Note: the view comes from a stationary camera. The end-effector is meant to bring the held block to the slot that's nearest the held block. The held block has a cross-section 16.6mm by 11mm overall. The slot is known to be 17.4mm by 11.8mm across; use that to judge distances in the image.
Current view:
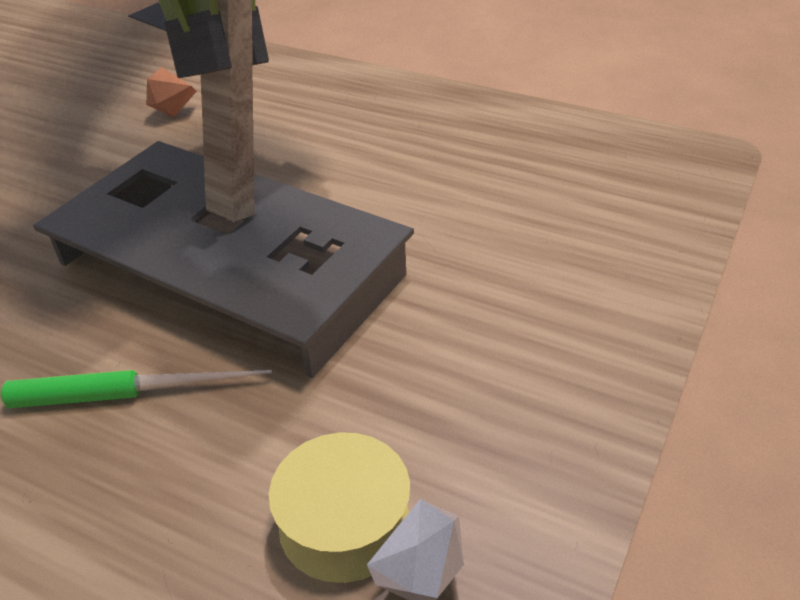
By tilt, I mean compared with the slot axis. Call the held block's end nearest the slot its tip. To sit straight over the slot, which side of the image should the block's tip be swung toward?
Right
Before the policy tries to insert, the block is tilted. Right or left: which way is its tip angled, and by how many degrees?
Left, 10 degrees
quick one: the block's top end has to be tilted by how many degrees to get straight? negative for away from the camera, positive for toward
+13°
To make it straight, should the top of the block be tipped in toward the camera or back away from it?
It should be tipped 13 degrees in toward the camera.
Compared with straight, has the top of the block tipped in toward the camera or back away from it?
It has tipped 13 degrees back away from the camera.
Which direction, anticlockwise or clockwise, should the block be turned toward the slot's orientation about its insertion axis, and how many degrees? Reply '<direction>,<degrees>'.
anticlockwise,8
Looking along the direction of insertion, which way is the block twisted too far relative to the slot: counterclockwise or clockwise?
clockwise
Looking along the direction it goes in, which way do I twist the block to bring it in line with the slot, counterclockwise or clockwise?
Twist it 8° counterclockwise.
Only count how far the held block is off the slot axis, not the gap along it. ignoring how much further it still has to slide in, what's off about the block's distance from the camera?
it's too close
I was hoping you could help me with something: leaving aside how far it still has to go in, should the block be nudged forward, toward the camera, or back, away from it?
back
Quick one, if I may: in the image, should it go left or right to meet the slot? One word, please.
left
